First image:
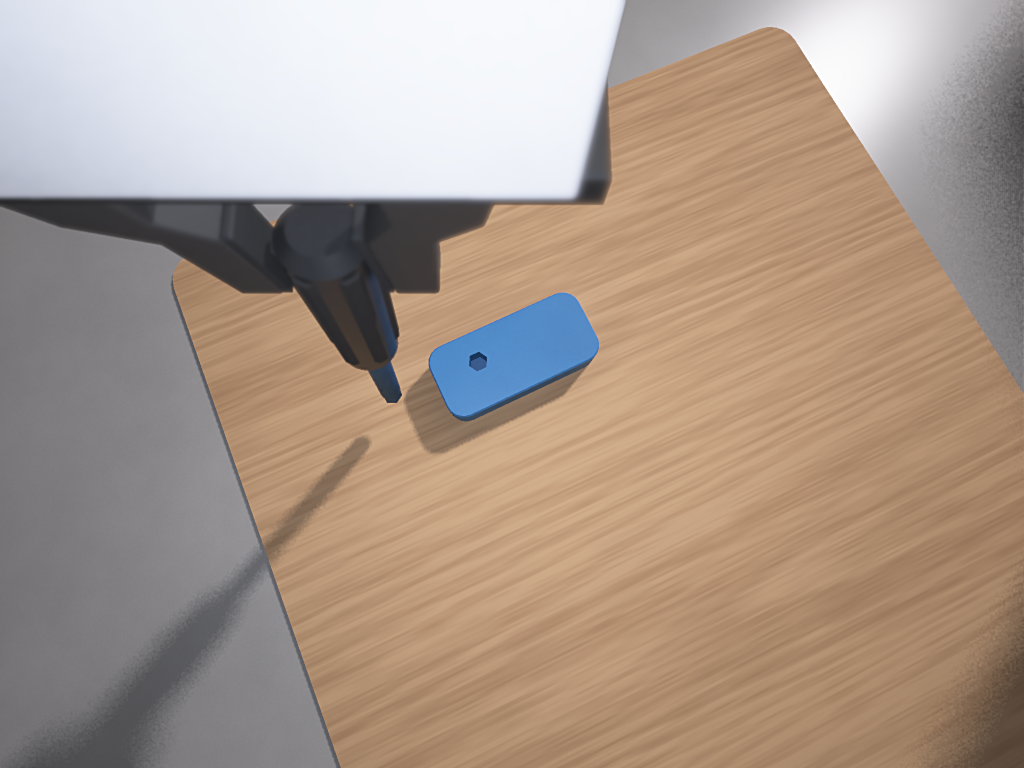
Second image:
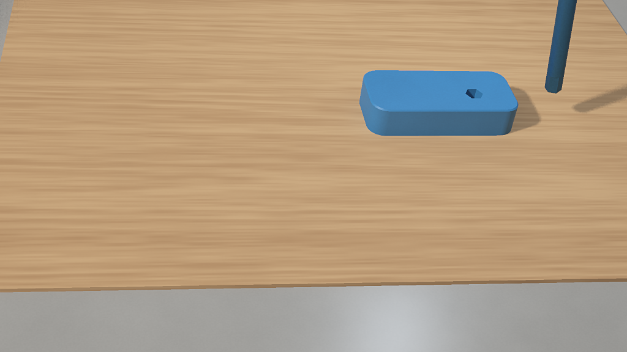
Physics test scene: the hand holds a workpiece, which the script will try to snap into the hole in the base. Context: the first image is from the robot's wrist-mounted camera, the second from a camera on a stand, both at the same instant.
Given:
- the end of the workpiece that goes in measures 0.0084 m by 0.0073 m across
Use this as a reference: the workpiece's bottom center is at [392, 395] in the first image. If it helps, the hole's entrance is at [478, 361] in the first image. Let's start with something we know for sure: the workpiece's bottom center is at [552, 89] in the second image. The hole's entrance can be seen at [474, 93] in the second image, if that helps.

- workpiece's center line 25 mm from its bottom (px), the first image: [386, 380]
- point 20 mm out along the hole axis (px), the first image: [475, 350]
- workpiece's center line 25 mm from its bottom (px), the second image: [559, 47]
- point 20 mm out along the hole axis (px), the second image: [482, 59]
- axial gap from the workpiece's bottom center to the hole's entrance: 3.8 mm
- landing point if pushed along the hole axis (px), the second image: [550, 95]
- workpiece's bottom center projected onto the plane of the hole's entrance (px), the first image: [394, 396]
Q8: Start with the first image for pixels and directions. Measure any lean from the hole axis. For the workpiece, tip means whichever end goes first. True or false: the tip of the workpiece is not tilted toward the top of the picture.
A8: True
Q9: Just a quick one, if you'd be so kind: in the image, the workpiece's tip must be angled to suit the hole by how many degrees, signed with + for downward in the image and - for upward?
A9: -3°
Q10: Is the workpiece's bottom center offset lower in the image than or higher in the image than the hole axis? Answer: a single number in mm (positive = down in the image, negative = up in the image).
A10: 16.0
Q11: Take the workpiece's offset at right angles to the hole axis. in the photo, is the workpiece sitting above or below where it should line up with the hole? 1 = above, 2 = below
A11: 2
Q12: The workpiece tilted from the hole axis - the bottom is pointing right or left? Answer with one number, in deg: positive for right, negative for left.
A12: -7
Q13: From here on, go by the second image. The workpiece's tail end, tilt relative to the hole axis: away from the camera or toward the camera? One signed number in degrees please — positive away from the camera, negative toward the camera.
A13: -3
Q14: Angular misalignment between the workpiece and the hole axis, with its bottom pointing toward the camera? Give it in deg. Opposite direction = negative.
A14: -3
